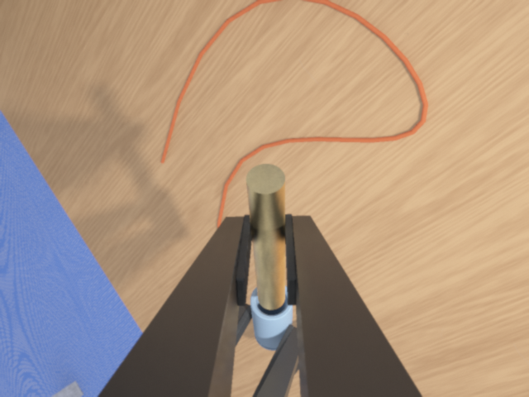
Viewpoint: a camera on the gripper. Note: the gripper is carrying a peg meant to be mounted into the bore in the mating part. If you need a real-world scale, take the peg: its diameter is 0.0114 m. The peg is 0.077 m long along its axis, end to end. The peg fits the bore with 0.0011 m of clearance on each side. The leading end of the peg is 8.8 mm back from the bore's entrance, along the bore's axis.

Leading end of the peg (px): (271, 296)
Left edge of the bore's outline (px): (255, 300)
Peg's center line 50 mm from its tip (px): (268, 230)
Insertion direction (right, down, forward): [0.03, 0.61, 0.79]
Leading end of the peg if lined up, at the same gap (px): (271, 290)
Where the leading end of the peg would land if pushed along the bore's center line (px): (271, 306)
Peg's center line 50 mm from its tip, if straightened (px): (268, 230)
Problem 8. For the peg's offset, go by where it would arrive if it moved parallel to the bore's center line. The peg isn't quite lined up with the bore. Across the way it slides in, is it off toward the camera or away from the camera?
toward
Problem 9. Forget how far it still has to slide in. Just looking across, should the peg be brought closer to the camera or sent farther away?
farther away
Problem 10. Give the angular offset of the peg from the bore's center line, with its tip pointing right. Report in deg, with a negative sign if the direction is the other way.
0
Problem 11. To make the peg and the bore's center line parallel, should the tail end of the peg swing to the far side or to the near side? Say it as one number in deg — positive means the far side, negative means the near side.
0
